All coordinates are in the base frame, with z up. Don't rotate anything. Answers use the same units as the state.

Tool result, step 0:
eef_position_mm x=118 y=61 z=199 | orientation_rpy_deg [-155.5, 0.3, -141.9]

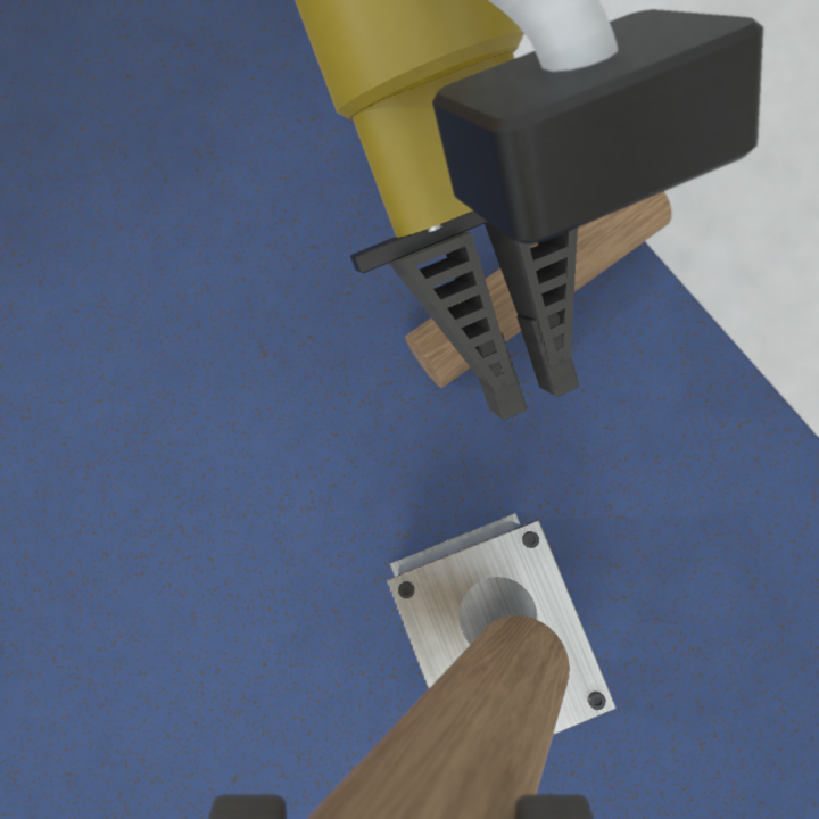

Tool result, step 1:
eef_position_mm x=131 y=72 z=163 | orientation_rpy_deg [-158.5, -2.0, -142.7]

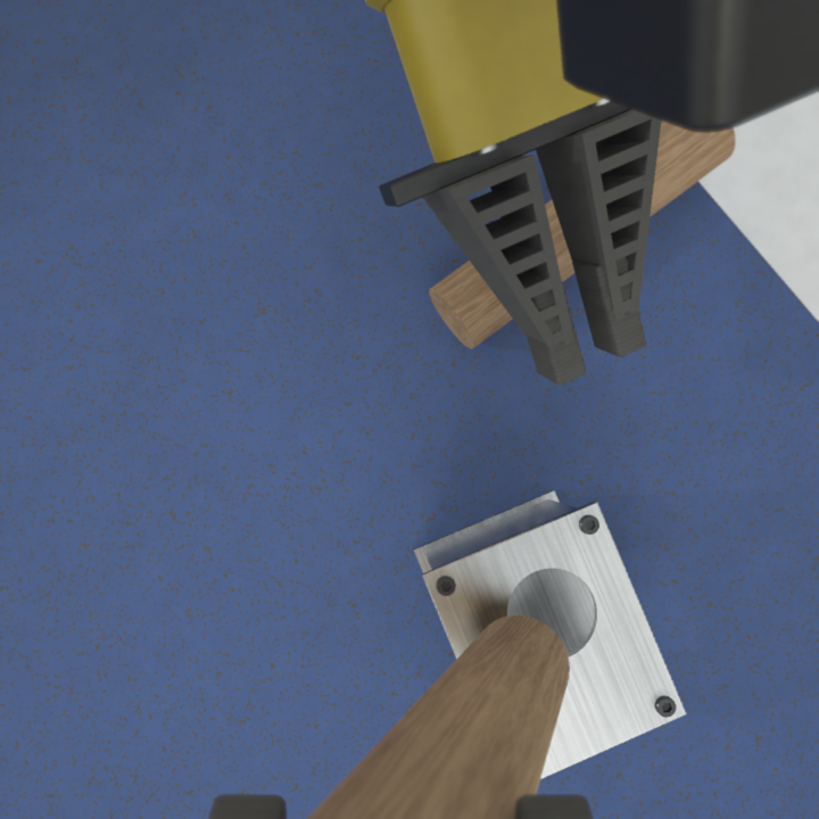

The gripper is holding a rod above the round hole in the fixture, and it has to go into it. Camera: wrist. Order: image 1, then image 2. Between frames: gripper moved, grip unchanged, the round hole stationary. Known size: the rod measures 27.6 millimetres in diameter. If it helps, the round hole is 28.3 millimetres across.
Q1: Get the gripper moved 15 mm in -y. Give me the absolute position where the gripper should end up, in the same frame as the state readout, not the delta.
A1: x=131 y=57 z=163
